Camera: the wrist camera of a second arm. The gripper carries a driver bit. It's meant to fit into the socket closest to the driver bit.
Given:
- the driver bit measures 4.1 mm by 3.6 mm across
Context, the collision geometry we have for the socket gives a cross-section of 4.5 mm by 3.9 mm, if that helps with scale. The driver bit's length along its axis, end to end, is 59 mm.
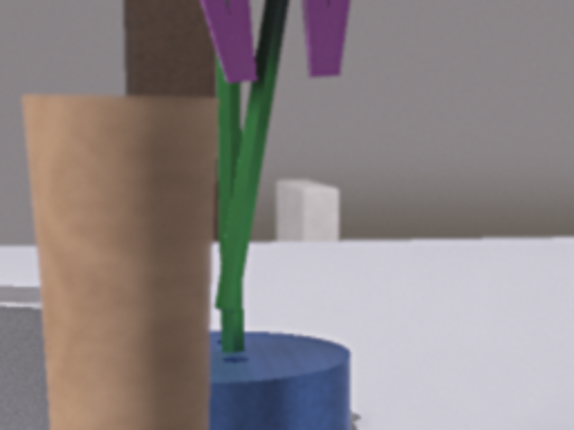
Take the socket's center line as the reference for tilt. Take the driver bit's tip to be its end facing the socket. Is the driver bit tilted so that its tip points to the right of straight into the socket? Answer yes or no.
no
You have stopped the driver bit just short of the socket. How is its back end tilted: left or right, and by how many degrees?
Right, 10°
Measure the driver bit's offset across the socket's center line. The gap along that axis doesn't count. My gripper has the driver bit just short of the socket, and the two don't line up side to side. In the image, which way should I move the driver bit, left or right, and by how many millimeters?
Right, 1.5 mm
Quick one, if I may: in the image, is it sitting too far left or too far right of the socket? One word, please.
left
